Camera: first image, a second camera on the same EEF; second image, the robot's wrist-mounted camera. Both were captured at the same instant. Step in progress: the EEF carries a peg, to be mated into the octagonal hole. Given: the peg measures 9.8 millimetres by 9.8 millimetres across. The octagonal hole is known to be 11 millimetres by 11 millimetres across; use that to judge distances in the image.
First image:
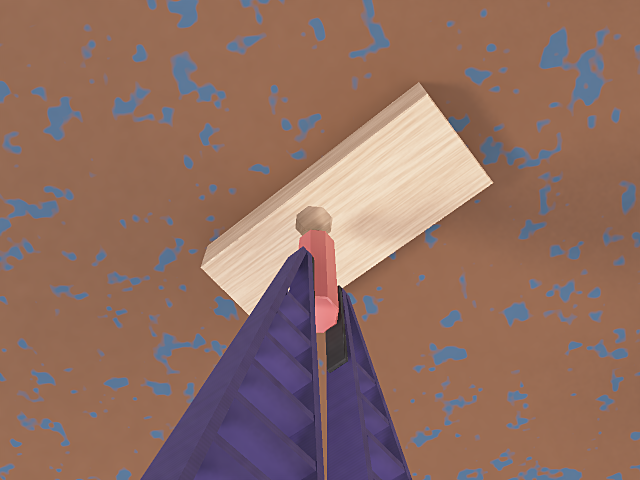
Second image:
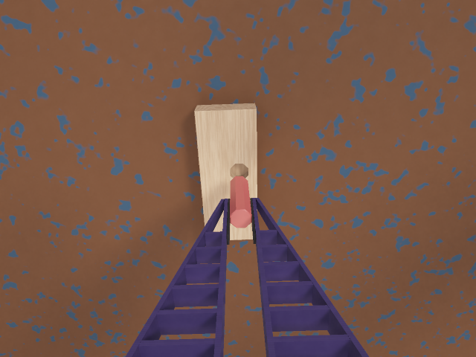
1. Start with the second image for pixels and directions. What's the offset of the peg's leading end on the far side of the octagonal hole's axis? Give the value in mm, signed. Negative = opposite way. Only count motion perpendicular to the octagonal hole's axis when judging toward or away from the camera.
0.4

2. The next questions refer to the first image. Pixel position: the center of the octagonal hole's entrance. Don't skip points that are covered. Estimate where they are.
(313, 223)

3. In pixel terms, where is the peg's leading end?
(316, 245)

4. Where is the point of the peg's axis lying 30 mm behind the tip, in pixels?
(316, 300)

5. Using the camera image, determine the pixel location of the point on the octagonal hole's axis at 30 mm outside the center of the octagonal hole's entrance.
(314, 270)

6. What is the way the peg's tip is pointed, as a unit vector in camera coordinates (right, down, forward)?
[0.00, -0.42, 0.91]

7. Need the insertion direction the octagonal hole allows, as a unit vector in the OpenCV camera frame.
[-0.01, -0.42, 0.91]

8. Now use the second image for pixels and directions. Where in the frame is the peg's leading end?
(239, 183)

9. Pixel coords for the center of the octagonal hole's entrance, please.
(239, 172)

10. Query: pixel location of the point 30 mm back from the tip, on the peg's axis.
(240, 211)

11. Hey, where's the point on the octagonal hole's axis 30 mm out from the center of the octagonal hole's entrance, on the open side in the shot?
(240, 195)

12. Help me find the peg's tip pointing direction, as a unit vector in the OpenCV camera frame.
[-0.02, -0.42, 0.91]

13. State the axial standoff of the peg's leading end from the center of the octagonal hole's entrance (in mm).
15.1 mm

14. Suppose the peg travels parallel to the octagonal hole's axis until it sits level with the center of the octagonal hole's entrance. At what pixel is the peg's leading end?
(238, 172)

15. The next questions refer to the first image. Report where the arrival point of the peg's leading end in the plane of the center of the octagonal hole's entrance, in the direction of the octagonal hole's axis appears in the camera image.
(315, 223)
